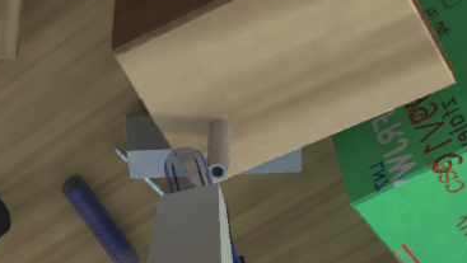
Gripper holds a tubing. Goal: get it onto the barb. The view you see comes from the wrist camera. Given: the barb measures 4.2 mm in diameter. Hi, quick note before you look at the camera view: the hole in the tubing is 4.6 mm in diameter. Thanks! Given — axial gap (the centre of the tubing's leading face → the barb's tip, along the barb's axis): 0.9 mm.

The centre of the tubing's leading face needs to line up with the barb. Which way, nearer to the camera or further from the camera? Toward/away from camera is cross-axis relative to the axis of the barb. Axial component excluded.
Further
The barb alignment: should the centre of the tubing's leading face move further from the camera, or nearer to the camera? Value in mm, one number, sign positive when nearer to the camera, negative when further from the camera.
-1
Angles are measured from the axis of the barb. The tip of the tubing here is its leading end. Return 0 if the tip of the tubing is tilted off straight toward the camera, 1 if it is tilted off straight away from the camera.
1
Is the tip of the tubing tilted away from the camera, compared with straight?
Yes
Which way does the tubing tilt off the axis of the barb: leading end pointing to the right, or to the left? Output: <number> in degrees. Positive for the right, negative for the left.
-10
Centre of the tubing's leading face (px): (185, 166)
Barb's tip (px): (217, 172)
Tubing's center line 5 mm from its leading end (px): (188, 178)
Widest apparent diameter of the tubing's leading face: 43 px
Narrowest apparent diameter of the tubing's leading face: 40 px
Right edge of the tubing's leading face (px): (206, 167)
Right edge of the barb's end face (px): (226, 173)
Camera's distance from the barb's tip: 16.1 cm
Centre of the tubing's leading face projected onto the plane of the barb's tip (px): (185, 163)
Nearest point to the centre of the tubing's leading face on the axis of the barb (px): (217, 174)
